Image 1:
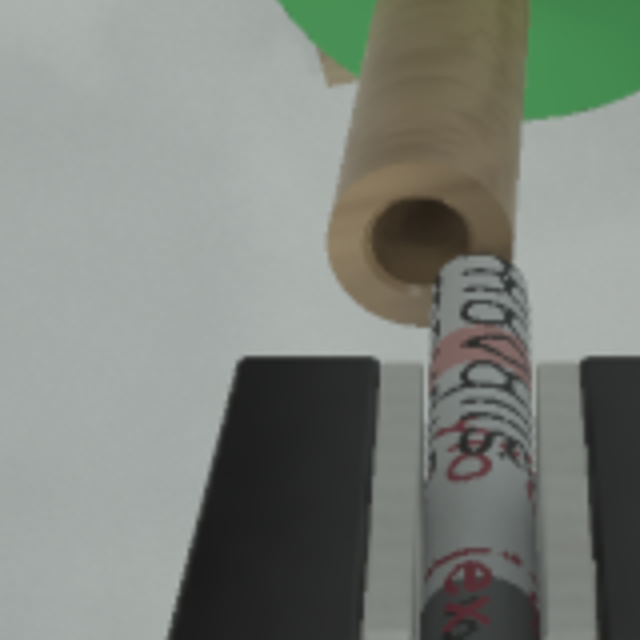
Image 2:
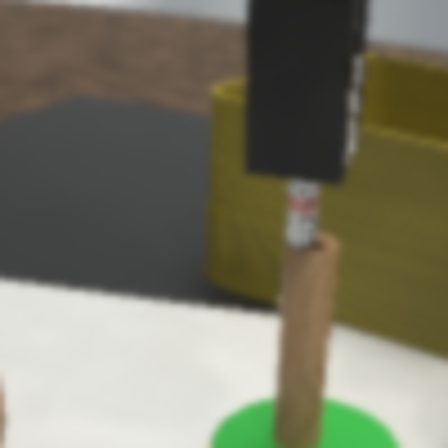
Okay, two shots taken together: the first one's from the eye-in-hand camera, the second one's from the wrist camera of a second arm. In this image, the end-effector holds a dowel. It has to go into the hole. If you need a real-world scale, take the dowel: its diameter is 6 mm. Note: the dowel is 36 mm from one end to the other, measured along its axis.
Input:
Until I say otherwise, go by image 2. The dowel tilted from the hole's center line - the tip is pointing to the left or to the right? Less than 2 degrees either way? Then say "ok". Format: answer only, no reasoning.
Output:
ok
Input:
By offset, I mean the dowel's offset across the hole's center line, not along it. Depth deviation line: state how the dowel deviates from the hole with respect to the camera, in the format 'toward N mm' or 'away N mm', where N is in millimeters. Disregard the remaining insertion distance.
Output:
toward 3.6 mm
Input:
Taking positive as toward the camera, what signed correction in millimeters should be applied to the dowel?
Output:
-3.6 mm
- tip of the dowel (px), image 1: (480, 295)
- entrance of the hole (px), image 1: (420, 245)
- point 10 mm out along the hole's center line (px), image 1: (407, 337)
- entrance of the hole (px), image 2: (311, 243)
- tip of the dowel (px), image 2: (301, 238)
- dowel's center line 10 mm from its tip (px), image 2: (303, 197)
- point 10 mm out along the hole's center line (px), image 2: (315, 201)
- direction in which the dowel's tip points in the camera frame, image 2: [-0.06, 0.88, 0.47]
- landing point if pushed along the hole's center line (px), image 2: (300, 249)
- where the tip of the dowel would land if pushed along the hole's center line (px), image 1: (482, 272)
